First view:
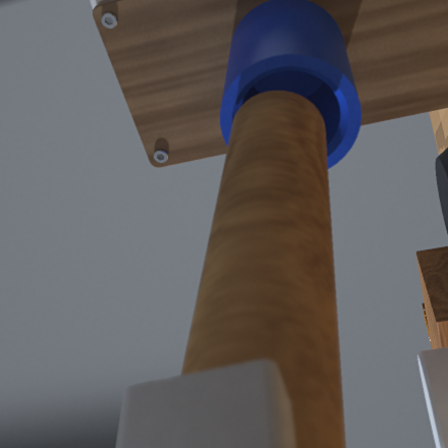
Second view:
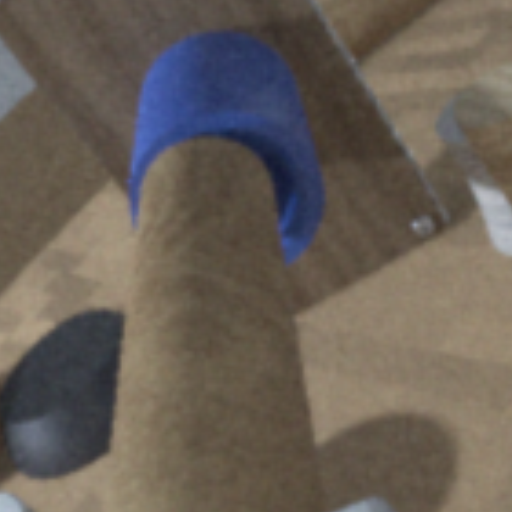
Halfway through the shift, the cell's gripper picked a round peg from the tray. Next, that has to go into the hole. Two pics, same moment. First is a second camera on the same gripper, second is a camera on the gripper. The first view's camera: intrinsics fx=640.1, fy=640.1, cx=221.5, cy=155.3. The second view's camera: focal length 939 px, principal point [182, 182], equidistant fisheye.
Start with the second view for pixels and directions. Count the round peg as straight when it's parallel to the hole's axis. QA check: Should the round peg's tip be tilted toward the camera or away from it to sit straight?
The tip should be tilted 2° toward the camera.

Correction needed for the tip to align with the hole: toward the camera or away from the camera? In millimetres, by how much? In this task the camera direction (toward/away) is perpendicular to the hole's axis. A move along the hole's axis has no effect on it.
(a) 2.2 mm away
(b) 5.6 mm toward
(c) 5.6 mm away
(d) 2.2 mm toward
a

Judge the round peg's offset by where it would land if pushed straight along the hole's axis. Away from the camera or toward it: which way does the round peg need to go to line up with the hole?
away
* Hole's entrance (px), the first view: [289, 120]
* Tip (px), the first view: [278, 133]
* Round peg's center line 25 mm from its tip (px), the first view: [274, 181]
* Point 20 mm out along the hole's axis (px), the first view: [291, 157]
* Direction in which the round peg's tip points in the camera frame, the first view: [0.11, -0.50, 0.86]
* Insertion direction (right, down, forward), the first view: [0.07, -0.51, 0.86]
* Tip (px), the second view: [207, 198]
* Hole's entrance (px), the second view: [227, 202]
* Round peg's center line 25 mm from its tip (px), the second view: [208, 262]
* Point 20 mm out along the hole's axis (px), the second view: [231, 256]
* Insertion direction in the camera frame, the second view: [0.01, -0.46, 0.89]
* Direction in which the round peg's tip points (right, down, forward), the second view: [0.01, -0.42, 0.91]
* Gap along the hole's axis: 1.7 mm
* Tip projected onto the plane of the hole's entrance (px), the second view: [206, 194]
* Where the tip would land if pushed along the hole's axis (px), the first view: [278, 130]

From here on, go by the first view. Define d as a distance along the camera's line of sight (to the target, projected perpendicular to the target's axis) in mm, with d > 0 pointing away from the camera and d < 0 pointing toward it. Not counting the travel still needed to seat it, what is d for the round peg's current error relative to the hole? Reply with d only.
3.0

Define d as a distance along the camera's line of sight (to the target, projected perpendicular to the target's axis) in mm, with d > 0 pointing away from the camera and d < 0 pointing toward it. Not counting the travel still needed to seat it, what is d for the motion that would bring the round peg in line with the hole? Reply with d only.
-3.0
